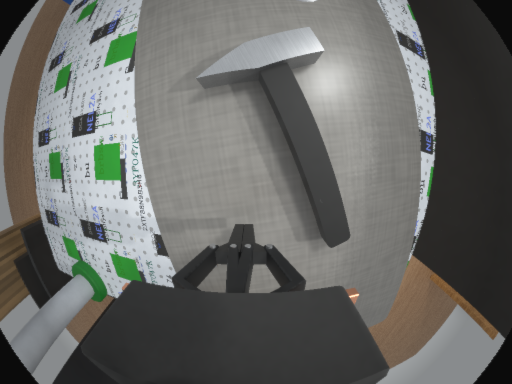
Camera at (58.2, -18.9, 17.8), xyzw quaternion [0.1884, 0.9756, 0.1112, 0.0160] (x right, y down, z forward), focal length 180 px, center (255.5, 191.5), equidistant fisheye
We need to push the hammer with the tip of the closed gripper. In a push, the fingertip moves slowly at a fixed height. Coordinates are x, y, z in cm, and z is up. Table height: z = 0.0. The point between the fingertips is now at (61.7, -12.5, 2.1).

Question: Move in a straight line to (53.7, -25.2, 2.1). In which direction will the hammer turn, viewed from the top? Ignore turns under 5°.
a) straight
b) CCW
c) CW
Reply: b
